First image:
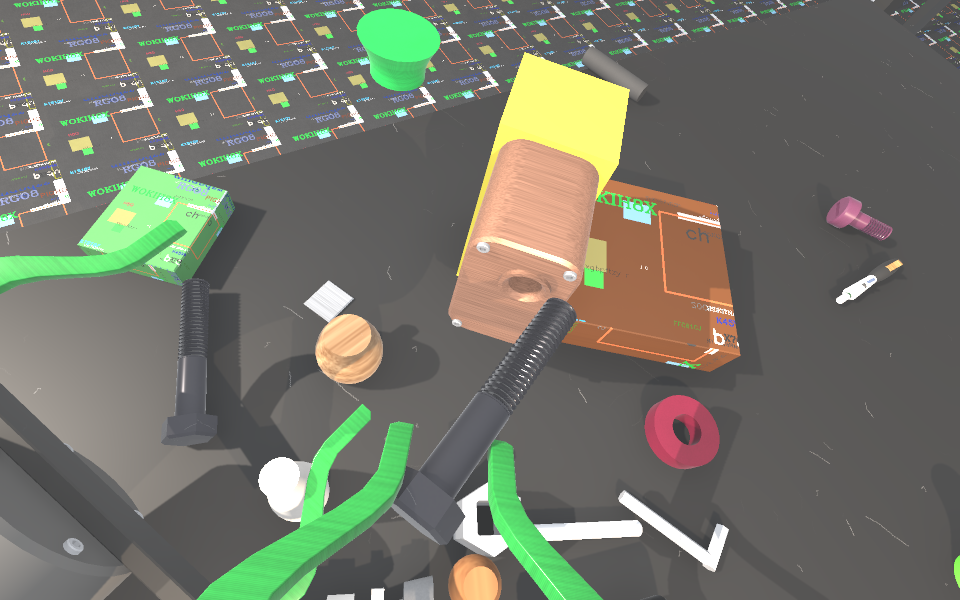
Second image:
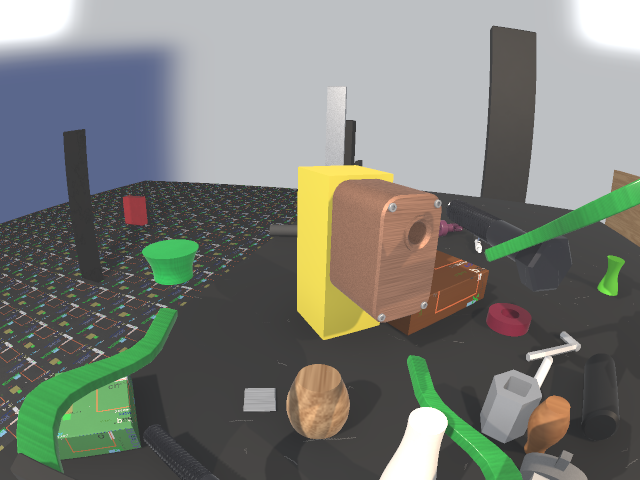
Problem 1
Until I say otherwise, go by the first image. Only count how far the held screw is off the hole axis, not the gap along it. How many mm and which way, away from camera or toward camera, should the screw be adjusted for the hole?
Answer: 13.0 mm away from the camera.

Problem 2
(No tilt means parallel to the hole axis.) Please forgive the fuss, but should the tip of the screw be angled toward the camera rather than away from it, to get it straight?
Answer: Yes

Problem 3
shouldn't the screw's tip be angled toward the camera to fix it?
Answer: yes

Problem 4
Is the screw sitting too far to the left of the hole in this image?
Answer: No

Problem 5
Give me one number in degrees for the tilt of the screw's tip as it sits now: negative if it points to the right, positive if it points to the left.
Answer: -20°

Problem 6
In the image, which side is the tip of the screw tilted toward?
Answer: Right

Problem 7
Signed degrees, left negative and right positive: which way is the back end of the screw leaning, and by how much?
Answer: -20°
